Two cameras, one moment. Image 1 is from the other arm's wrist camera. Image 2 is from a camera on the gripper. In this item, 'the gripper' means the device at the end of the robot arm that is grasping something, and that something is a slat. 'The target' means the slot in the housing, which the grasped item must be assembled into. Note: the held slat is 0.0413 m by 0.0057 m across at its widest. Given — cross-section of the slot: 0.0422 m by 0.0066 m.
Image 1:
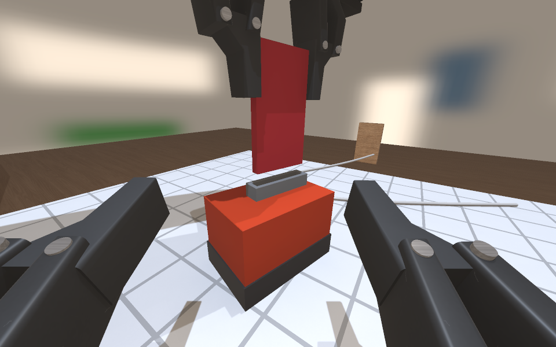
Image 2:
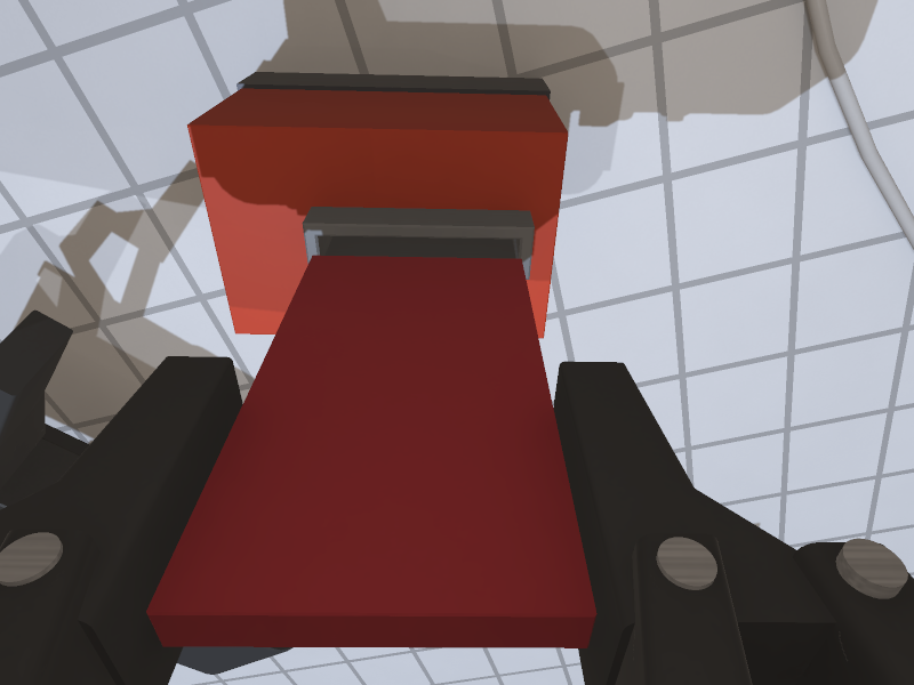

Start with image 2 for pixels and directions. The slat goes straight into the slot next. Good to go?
Yes. It's lined up and straight, so push it straight in.
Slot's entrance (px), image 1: [278, 177]
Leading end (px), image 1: [279, 167]
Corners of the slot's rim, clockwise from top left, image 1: [251, 182], [296, 170], [302, 172], [257, 185]
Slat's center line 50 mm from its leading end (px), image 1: [280, 91]
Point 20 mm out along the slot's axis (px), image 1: [279, 150]
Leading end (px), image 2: [417, 269]
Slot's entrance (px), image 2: [419, 252]
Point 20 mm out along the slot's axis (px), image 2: [413, 300]
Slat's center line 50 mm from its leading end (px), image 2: [397, 443]
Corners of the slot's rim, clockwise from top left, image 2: [317, 236], [520, 240], [517, 268], [320, 265]
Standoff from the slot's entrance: 7.5 mm
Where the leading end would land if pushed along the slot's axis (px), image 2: [419, 253]
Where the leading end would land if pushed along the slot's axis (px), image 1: [279, 177]
